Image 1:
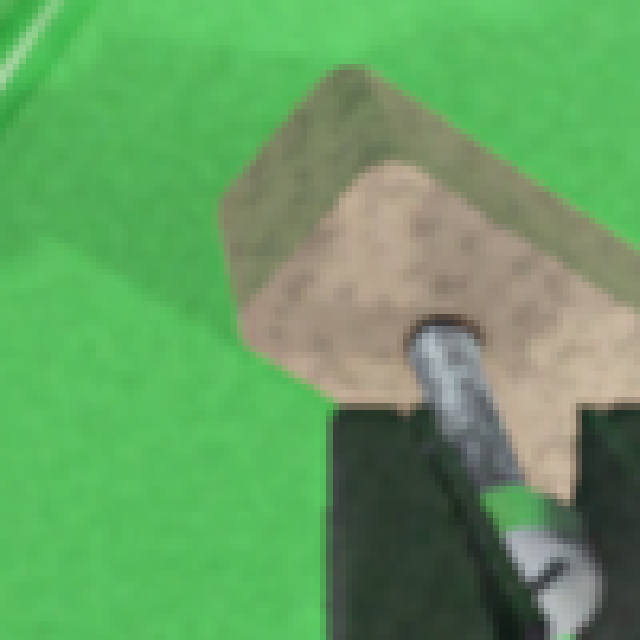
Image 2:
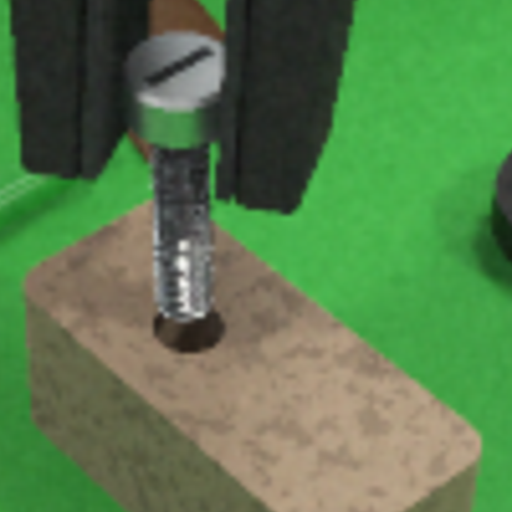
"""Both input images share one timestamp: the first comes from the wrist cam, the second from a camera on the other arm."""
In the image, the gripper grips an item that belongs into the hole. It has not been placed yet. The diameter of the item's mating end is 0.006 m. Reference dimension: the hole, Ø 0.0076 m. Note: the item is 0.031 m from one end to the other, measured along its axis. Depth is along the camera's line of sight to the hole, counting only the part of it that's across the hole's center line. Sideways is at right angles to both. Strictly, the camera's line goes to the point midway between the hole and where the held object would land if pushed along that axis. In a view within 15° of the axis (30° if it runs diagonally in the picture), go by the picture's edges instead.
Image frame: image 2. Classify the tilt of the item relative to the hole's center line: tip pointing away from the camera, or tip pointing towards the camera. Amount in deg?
0°
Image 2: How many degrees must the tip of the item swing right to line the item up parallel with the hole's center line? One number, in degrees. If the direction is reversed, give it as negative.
-1
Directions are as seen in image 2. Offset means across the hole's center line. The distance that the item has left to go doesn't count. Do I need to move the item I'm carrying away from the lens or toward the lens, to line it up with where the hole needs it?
I need to move it toward the lens.
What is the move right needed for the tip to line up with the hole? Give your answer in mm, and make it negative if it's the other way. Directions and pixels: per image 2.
1
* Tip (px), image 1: [441, 352]
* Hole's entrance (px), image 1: [443, 347]
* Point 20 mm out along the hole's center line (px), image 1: [499, 487]
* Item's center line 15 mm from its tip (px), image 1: [478, 456]
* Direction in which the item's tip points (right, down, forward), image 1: [-0.01, -0.44, 0.90]
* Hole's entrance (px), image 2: [188, 327]
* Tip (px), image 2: [184, 301]
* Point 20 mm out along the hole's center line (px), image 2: [190, 185]
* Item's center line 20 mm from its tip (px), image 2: [181, 157]
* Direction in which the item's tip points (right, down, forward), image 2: [-0.03, 0.76, 0.65]
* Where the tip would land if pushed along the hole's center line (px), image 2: [183, 318]
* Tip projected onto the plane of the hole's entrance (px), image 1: [435, 337]
